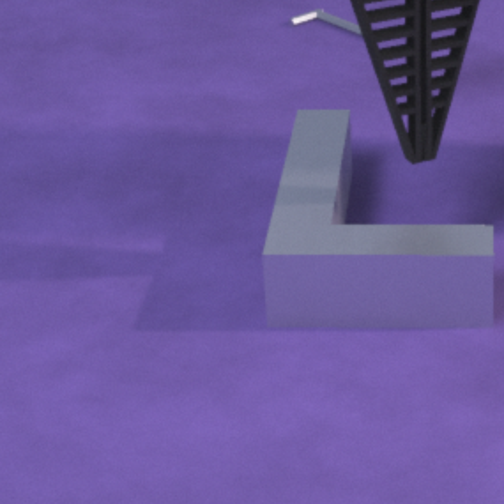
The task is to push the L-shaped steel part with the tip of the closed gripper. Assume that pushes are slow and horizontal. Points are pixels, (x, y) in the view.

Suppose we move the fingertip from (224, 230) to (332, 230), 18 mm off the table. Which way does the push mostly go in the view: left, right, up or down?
right

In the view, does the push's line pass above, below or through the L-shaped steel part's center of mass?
Through it

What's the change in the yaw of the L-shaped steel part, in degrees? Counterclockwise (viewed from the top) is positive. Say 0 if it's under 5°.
0
